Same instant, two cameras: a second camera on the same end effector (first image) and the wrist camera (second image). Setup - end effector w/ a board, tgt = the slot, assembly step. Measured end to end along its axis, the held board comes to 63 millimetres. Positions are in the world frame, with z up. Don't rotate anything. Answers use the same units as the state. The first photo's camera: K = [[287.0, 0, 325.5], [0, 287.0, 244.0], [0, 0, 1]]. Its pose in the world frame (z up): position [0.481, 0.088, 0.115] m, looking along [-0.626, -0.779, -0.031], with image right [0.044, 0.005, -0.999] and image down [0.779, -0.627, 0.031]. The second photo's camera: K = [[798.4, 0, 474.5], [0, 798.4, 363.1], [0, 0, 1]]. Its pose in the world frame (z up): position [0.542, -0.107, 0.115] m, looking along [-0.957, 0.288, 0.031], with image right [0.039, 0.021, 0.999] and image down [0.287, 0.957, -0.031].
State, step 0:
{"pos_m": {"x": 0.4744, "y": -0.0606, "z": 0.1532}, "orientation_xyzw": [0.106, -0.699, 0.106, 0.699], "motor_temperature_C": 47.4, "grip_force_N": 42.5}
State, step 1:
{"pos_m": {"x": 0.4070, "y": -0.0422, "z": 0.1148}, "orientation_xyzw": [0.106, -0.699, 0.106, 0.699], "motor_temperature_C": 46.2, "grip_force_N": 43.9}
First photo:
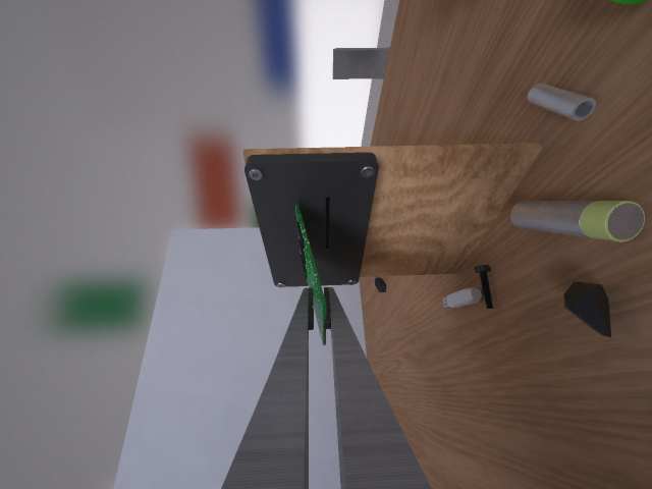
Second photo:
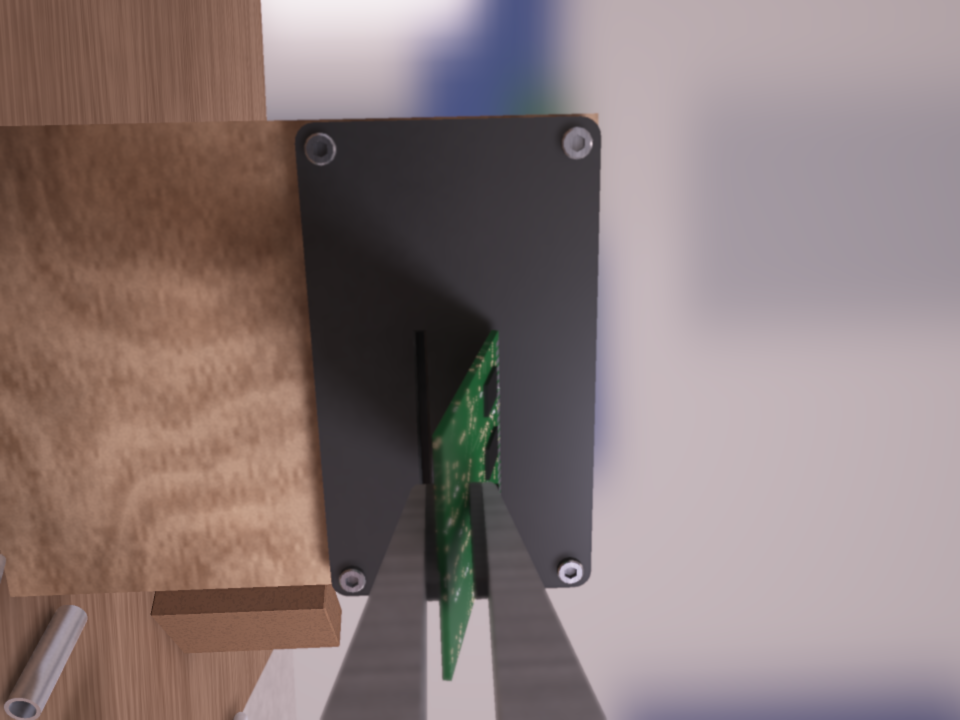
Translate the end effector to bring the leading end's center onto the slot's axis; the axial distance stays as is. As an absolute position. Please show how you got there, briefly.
Now at {"x": 0.4070, "y": -0.0422, "z": 0.1148}
Move by {"x": 0.0000, "y": 0.0008, "z": -0.0171}
x: 0.4070 + 0.0000 = 0.4070
y: -0.0422 + 0.0008 = -0.0414
z: 0.1148 - 0.0171 = 0.0977
Final answer: {"x": 0.4070, "y": -0.0414, "z": 0.0977}
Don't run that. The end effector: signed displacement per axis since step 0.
{"x": -0.0674, "y": 0.0184, "z": -0.0384}
